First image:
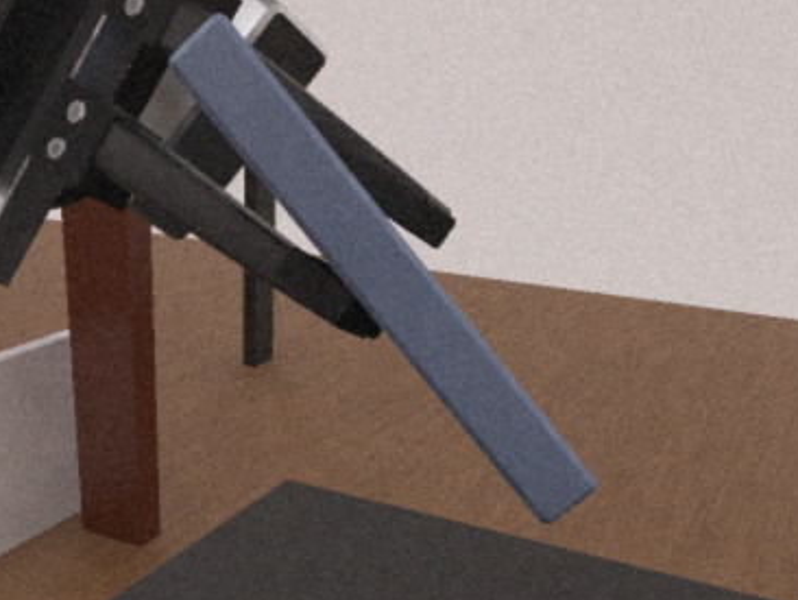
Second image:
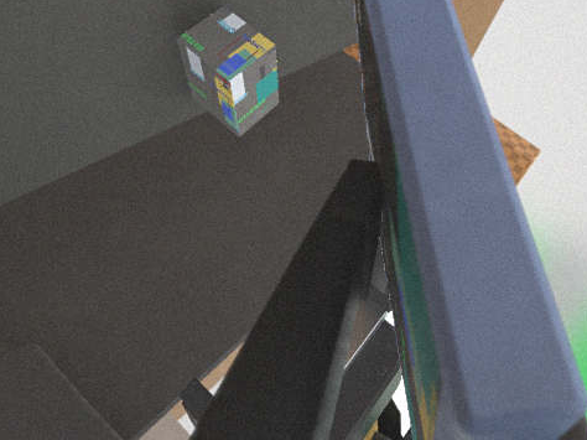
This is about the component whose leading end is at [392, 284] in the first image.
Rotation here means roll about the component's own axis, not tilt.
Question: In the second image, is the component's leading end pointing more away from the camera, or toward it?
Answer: away

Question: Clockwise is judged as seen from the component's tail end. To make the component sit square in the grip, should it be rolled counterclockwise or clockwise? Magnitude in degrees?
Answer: 16° clockwise

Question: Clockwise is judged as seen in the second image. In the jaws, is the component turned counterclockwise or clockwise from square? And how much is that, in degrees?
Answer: 16° counterclockwise

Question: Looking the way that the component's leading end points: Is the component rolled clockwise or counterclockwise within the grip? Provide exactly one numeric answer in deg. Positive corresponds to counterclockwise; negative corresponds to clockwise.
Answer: 16
